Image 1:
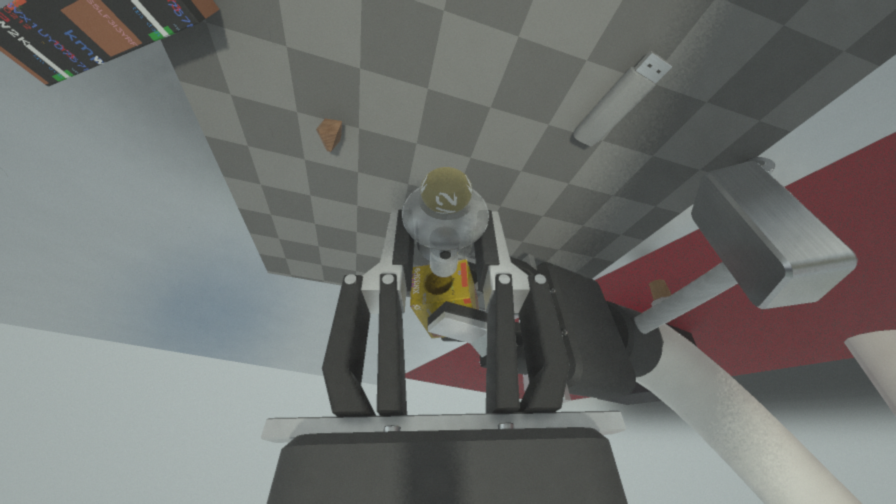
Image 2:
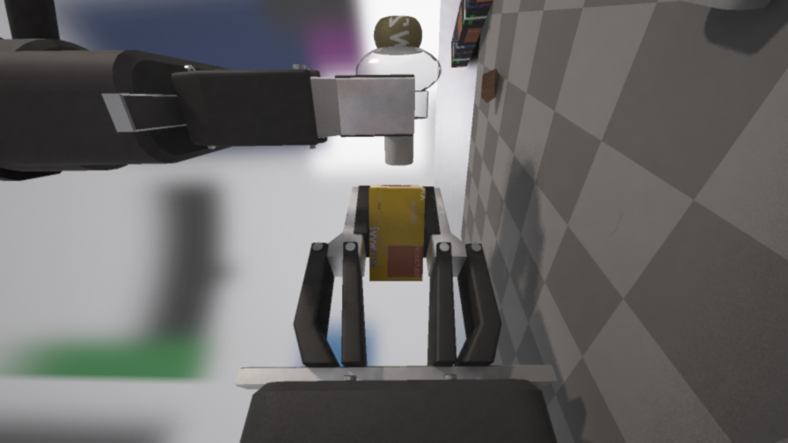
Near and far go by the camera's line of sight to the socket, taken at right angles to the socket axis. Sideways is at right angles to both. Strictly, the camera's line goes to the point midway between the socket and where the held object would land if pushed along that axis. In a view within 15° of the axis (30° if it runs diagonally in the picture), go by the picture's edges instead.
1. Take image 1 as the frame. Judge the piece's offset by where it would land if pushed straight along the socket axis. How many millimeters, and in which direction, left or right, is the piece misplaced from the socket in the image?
6.6 mm, right

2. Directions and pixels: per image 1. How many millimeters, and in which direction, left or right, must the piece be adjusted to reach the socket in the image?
6.6 mm, left

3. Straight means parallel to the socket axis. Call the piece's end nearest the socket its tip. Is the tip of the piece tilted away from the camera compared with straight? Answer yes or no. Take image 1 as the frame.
yes

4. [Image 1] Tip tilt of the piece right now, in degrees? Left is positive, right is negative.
+13°
